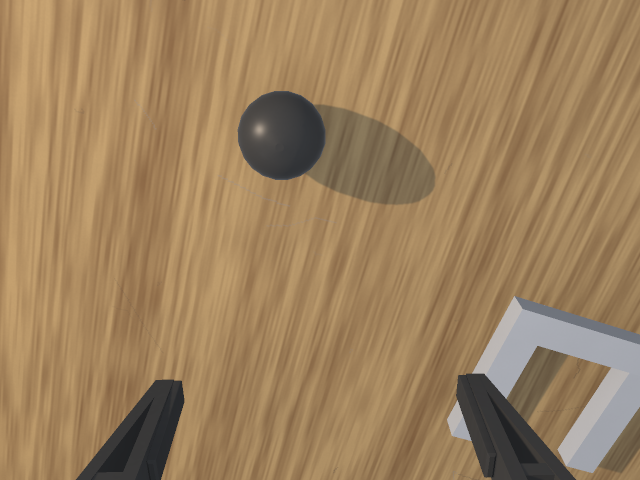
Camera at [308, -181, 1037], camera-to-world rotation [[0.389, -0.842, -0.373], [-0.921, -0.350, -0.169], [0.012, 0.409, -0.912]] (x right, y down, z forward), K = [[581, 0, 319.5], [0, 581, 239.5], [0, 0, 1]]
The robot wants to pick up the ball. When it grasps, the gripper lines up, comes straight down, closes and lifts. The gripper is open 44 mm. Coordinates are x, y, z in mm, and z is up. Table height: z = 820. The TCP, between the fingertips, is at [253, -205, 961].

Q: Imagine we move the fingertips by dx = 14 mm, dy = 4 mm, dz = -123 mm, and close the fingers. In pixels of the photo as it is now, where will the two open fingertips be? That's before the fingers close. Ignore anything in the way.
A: [257, 125] and [385, 123]

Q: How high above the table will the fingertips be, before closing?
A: 19 mm

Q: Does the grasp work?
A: No
